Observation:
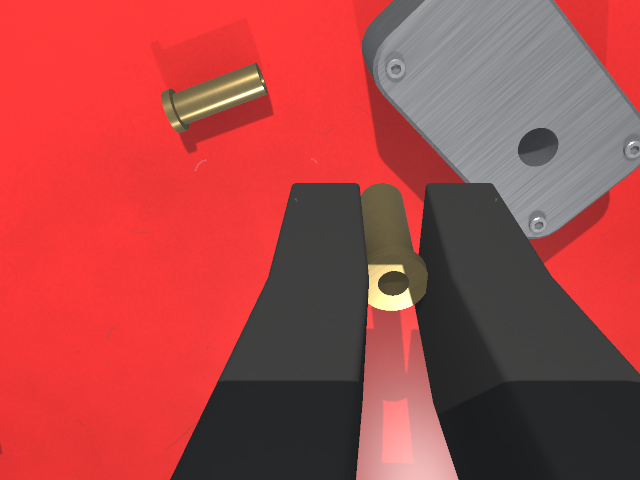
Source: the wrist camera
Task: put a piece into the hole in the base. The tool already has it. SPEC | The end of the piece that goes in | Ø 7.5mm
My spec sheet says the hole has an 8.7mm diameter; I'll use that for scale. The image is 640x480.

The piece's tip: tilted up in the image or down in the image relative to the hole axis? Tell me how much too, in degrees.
7 deg up
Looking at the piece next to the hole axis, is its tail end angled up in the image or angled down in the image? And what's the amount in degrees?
7 deg down
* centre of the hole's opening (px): (538, 147)
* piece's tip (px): (381, 202)
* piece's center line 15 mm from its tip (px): (388, 251)
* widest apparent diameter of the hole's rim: 43 px
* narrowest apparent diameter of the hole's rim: 36 px
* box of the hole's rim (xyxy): [517, 128, 558, 166]
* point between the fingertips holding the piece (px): (388, 247)
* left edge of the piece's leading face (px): (359, 202)
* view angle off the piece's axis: 31 deg
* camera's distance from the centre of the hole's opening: 14.8 cm
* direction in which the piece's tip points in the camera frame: [0.00, -0.56, 0.83]
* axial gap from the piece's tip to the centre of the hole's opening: 28.9 mm
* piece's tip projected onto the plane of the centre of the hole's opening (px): (364, 147)
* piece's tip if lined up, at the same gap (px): (593, 200)
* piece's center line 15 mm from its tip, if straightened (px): (393, 241)
